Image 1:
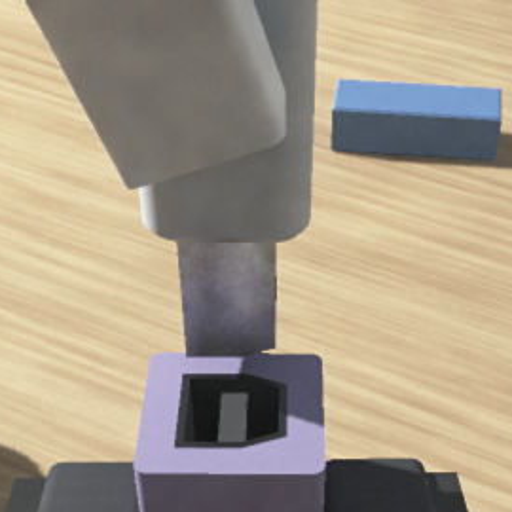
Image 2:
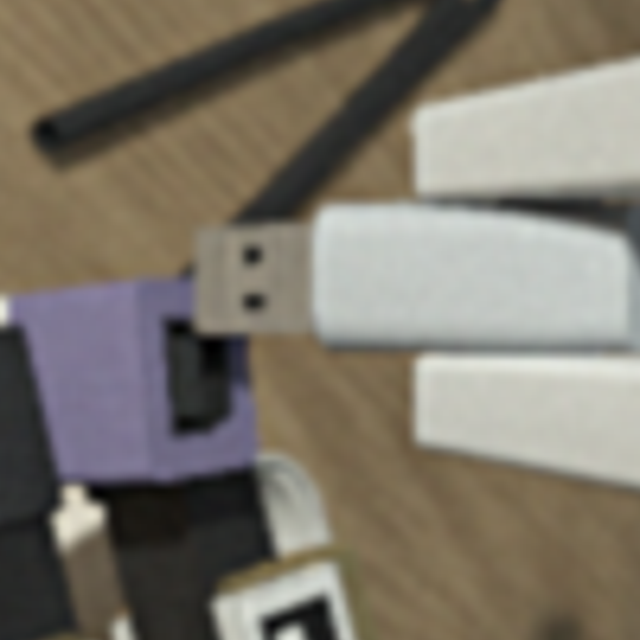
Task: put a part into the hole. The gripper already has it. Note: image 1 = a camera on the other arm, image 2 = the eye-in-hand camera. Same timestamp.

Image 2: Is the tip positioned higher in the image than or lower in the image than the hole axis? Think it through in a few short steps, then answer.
Tip at (219, 279), hole at (199, 374)
Gap along the axis ≈ 2.8 mm
Pushed straight in, it lands at (190, 282)
Its miss has a component of 92.6 px up in the image
Scale that way ≈ 12.53 px/mm
Offset = 92.6 / 12.53 = 7.4 mm
Final answer: Higher
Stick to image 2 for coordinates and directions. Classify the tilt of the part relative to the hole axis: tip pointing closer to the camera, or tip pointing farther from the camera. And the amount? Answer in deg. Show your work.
If it were straight, the part would be seen about 55° from end-on
It's seen about 55° from end-on
Its rear end leans 55 - 55 = 0°
Final answer: 0°
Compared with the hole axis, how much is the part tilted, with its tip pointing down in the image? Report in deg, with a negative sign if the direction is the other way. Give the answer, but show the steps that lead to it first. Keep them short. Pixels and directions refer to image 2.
Tip at (219, 279)
30 mm back along its center line: (571, 276)
If it were straight, that would be at (568, 235)
The difference has a component of 41.7 px down in the image
At about 14.21 px/mm, that's 41.7 / 14.21 = 2.9 mm
Its rear end leans asin(2.9 / 30) = 6° that way, so its tip points up in the image
Final answer: -6
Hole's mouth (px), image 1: (232, 409)
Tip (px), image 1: (232, 327)
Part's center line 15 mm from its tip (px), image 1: (226, 165)
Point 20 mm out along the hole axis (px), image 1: (222, 175)
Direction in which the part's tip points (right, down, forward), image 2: [-0.88, 0.01, 0.48]
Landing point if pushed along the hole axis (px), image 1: (234, 355)
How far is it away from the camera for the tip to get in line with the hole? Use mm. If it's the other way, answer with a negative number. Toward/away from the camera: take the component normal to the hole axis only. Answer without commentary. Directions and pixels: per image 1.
-7.4
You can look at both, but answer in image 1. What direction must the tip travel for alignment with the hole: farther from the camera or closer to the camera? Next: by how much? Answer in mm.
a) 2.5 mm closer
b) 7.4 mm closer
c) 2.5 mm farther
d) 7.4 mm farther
b
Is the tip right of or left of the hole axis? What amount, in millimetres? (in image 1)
Right, 0.3 mm
